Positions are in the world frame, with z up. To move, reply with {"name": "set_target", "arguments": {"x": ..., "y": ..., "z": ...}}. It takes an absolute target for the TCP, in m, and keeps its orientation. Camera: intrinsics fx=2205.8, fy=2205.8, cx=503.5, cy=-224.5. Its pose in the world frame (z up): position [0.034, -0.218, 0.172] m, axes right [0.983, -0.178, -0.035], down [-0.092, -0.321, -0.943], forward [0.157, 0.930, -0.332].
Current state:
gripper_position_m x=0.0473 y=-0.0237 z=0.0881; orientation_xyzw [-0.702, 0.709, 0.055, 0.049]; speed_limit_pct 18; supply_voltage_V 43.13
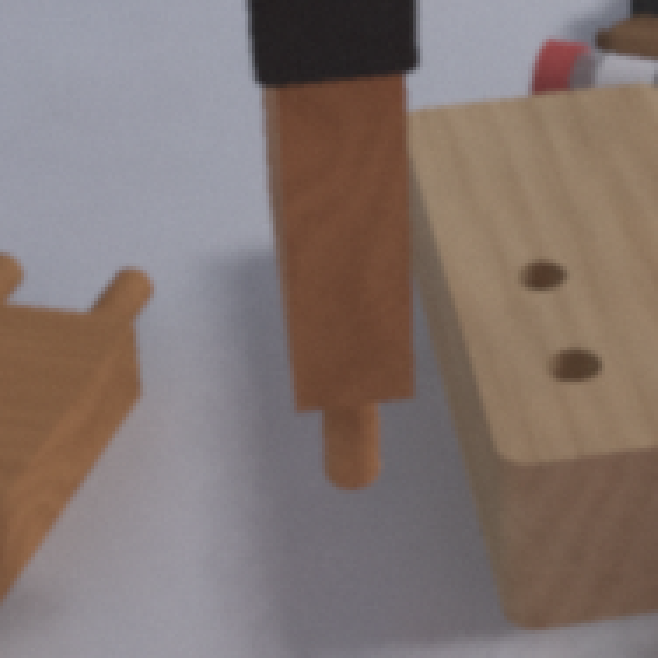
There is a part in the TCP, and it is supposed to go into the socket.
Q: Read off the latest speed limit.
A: 18%
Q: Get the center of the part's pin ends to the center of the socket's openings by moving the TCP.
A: {"name": "set_target", "arguments": {"x": 0.0750, "y": -0.0035, "z": 0.0821}}
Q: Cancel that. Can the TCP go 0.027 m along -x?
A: {"name": "set_target", "arguments": {"x": 0.0203, "y": -0.0237, "z": 0.0881}}
